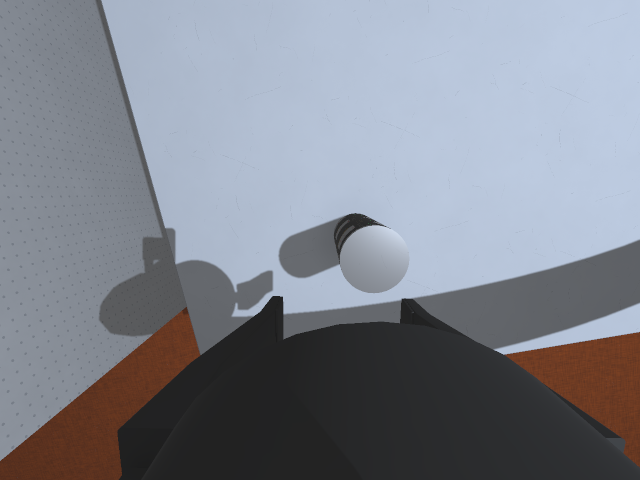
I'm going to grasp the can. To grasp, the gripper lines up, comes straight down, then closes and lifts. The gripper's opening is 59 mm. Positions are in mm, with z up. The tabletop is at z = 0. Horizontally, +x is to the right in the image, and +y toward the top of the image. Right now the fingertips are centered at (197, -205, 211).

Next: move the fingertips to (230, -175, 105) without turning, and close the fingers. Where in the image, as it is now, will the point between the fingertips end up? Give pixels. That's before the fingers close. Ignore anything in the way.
(372, 232)

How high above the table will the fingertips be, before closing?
105 mm

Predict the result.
It's held firmly, and lifts cleanly.
